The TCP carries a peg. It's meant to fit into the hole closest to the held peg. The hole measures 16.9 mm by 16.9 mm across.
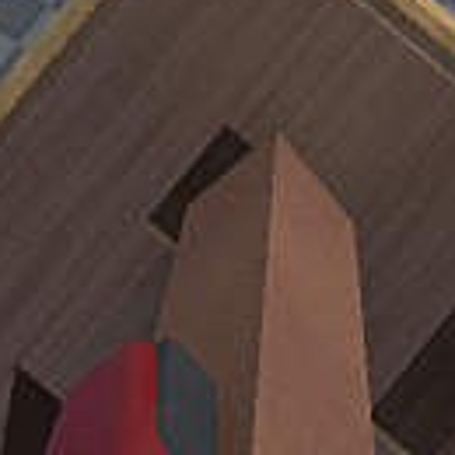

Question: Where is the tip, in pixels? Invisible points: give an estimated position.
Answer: [270, 214]
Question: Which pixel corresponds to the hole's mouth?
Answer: [233, 216]
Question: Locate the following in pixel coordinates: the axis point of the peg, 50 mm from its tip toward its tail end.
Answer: [255, 402]
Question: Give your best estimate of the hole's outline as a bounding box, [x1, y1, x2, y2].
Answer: [141, 123, 325, 309]
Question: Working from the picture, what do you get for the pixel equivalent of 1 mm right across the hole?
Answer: 7.7
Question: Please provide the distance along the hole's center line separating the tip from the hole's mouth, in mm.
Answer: 4.5 mm
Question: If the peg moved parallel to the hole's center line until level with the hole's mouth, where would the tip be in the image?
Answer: [269, 199]
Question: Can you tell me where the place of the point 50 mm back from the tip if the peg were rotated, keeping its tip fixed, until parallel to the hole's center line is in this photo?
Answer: [291, 438]
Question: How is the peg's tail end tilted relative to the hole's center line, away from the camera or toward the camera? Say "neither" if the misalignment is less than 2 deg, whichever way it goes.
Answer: Toward
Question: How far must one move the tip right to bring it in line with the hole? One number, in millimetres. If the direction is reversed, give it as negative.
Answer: -4.7
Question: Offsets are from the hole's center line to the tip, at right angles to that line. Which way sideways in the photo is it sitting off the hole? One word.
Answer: right
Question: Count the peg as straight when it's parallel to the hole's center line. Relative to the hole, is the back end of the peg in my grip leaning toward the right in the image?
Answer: No
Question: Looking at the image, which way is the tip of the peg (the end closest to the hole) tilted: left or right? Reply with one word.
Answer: right
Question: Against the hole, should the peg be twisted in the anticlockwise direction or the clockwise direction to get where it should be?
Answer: anticlockwise
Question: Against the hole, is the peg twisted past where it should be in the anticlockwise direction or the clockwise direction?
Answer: clockwise
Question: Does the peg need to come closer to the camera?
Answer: No.
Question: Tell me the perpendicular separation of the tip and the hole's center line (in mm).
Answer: 5.0 mm
